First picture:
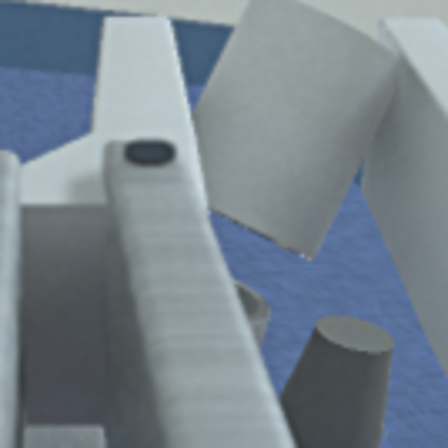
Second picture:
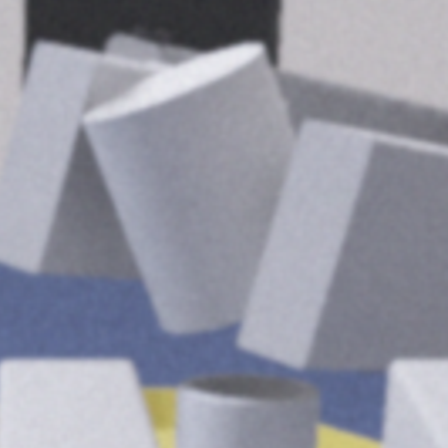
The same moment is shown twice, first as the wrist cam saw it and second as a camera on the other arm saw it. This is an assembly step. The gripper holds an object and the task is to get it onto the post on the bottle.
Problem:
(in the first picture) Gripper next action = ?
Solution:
Tilt the object's upper end 13 degrees left and 19 degrees toward the camera, pivoting on its leading end. Shift the object 1.0 mm left and 0.7 mm away from the camera. Then push it straight on.
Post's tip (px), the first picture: [208, 295]
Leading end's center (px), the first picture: [234, 222]
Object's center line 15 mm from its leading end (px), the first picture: [292, 106]
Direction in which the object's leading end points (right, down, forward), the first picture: [-0.45, 0.89, -0.05]
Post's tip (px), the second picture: [249, 387]
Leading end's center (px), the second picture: [251, 295]
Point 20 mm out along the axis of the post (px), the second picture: [258, 203]
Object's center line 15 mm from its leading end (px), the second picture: [203, 167]
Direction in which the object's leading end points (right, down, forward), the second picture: [0.38, 0.89, 0.25]
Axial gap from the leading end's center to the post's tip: 9.9 mm
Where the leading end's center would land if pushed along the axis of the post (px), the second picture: [246, 385]
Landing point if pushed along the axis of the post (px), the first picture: [215, 299]
